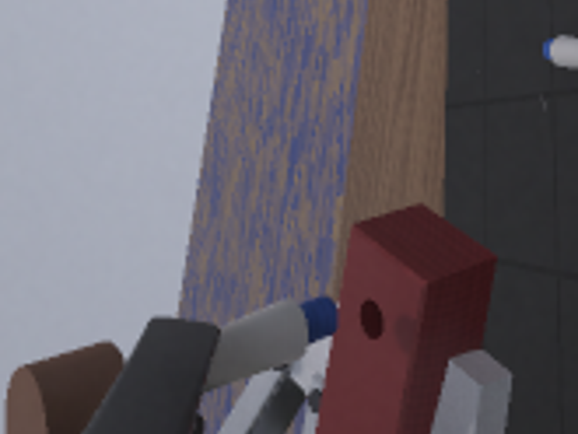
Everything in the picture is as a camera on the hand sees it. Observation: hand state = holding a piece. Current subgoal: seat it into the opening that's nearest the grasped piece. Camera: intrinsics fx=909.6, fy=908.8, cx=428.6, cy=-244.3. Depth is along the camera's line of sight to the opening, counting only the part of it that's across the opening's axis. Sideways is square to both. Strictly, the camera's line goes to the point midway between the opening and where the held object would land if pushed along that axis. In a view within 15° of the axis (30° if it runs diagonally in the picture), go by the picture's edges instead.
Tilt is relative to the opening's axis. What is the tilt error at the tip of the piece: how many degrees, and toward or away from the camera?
3° toward the camera
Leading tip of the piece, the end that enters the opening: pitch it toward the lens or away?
Away
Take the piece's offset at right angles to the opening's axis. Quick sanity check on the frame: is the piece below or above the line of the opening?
Above
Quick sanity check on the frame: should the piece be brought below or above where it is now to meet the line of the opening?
Below
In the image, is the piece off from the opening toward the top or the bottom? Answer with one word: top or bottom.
top
